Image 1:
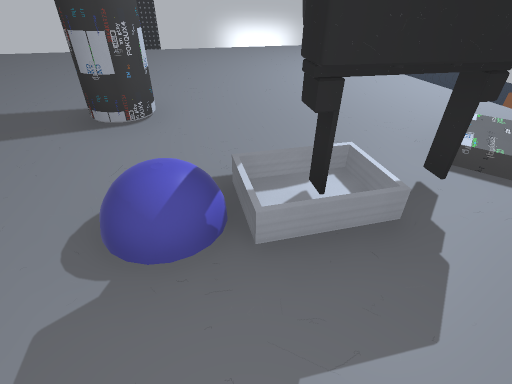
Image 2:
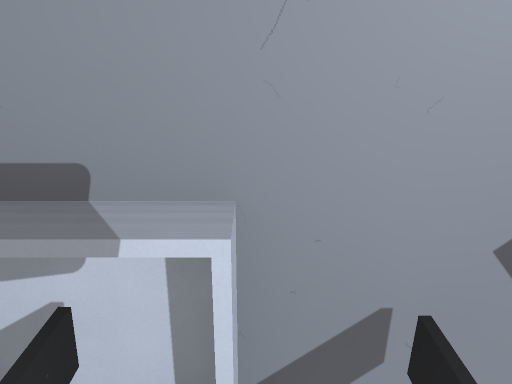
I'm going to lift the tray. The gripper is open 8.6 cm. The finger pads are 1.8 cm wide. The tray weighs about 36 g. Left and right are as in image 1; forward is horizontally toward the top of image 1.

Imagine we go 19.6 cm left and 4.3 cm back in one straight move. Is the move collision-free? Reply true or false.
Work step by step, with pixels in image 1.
Path of the gripper's tip: (377, 180) to (49, 217)
Height above the table: 0.9 cm to 0.9 cm
After 4.5 cm, a finger hits the tray at (250, 185).
Answer: false
